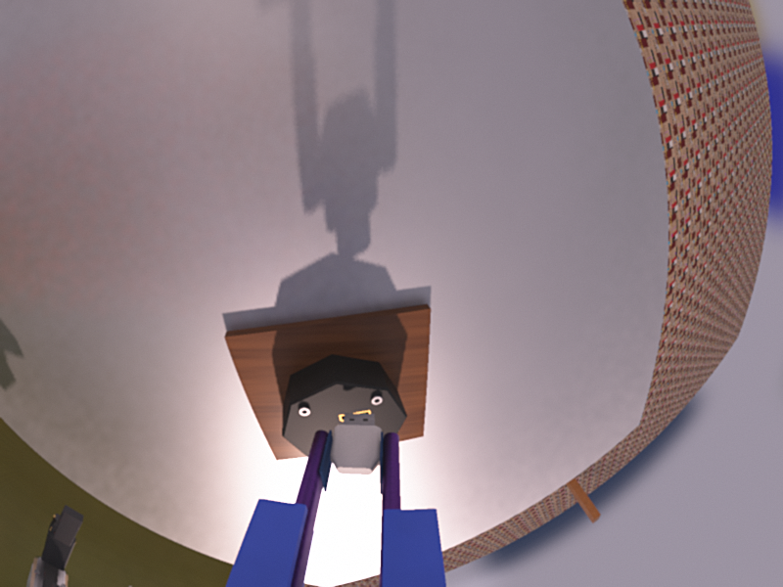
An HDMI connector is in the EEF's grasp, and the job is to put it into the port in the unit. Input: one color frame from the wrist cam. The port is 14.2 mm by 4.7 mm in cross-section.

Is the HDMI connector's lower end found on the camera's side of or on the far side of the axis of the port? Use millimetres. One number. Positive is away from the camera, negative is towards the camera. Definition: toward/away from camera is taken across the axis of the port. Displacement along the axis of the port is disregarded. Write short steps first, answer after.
Tip at (359, 416), port at (355, 416)
Gap along the axis ≈ 7.6 mm
Pushed straight in, it lands at (357, 404)
Its miss has a component of 11.3 px towards the camera
Scale that way ≈ 1.32 px/mm
Offset = 11.3 / 1.32 = 8.6 mm
So: -8.6
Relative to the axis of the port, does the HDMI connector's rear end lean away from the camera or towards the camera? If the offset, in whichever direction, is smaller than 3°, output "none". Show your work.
Tip at (359, 416)
30 mm back along its center line: (354, 469)
If it were straight, that would be at (372, 468)
The difference has a component of 0.7 px towards the camera
At about 1.24 px/mm, that's 0.7 / 1.24 = 0.6 mm
Its rear end leans asin(0.6 / 30) = 1° that way, so its tip points away from the camera
So: none
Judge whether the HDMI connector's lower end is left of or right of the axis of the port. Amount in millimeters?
right, 2.2 mm
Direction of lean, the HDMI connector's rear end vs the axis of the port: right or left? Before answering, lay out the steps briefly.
Tip at (359, 416)
30 mm back along its center line: (354, 469)
If it were straight, that would be at (372, 468)
The difference has a component of 17.5 px left
At about 2.45 px/mm, that's 17.5 / 2.45 = 7.1 mm
Its rear end leans asin(7.1 / 30) = 14° that way, so its tip points right
So: left
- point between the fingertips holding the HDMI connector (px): (357, 442)
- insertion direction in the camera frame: [-0.24, -0.43, 0.87]
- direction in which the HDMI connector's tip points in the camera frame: [0.00, -0.45, 0.90]
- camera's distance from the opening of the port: 16.4 cm
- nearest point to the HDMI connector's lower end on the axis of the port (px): (357, 428)
